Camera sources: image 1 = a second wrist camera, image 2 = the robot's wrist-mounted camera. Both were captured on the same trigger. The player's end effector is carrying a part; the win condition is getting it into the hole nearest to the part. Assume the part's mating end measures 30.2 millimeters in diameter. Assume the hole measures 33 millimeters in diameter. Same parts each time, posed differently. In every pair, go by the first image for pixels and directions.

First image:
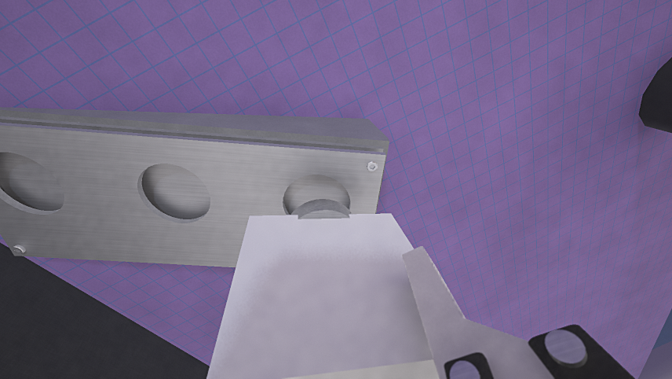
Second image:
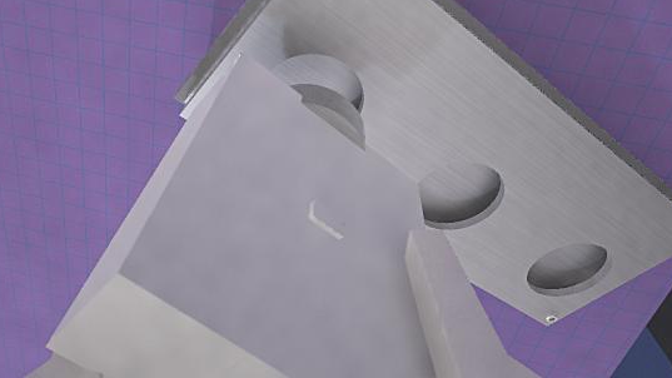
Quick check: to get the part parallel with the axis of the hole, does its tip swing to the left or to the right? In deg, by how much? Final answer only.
right, 8°
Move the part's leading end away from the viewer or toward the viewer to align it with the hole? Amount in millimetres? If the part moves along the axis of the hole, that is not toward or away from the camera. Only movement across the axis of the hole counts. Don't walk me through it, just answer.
toward, 1 mm
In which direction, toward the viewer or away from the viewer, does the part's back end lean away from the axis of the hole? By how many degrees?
toward, 5°
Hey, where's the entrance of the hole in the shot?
[316, 204]
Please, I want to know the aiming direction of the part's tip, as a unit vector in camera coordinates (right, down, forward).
[-0.16, -0.41, 0.90]

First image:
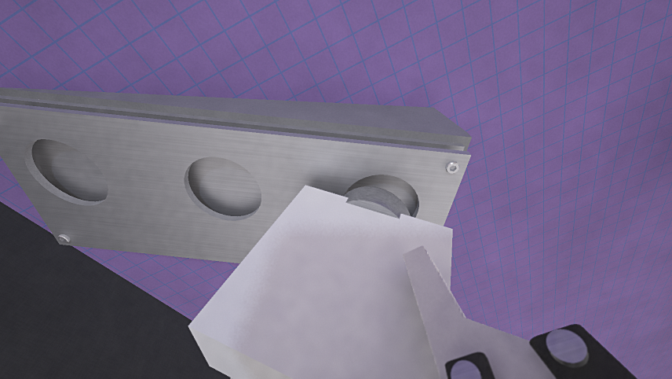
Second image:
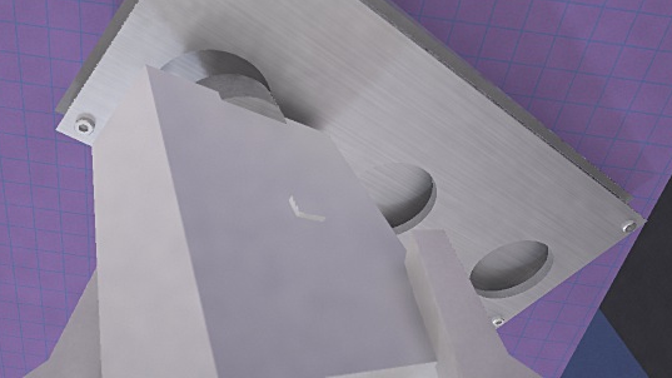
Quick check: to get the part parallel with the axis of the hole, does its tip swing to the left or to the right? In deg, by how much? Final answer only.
left, 17°
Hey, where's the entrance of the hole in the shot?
[379, 207]
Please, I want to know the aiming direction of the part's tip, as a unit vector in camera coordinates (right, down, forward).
[0.35, -0.53, 0.77]

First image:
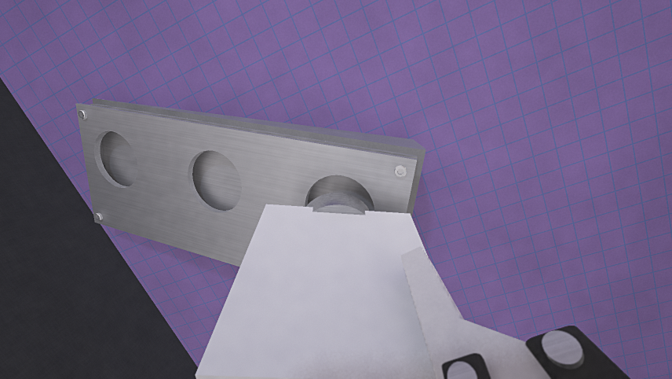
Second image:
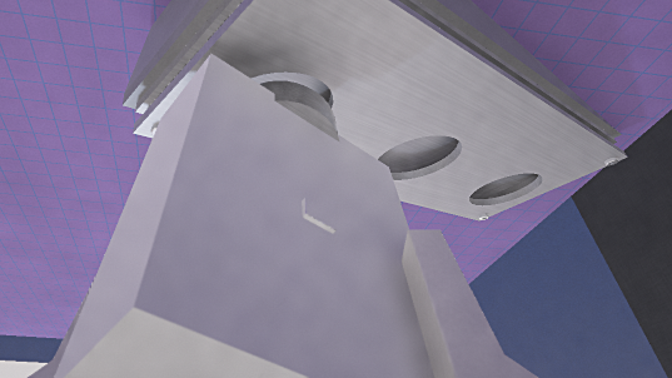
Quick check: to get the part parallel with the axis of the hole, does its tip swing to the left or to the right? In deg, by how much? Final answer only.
right, 17°
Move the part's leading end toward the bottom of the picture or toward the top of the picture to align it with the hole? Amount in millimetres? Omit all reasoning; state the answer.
up, 2 mm
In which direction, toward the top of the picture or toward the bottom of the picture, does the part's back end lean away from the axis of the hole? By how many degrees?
down, 14°
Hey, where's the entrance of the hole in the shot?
[338, 210]
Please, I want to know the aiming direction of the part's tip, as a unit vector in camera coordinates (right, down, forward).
[-0.01, -0.48, 0.88]

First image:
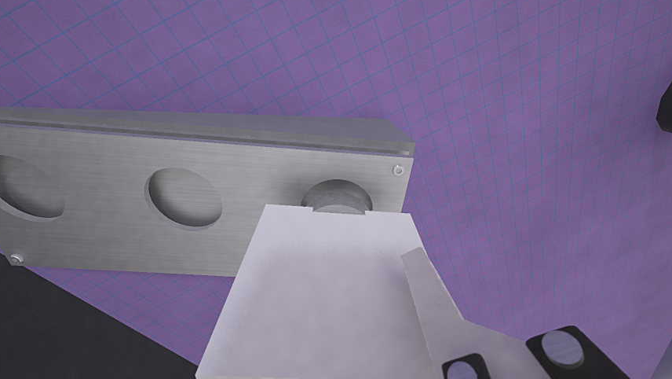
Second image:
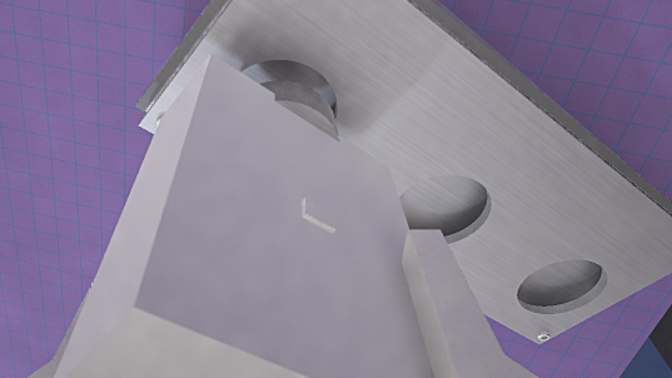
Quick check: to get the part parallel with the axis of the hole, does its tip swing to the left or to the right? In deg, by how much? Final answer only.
0°
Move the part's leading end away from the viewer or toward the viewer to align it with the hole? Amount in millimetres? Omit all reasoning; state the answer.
0 mm
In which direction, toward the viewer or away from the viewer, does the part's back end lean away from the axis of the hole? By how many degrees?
0°
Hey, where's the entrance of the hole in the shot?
[336, 211]
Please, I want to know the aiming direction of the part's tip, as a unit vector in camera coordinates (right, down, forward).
[-0.01, -0.48, 0.88]
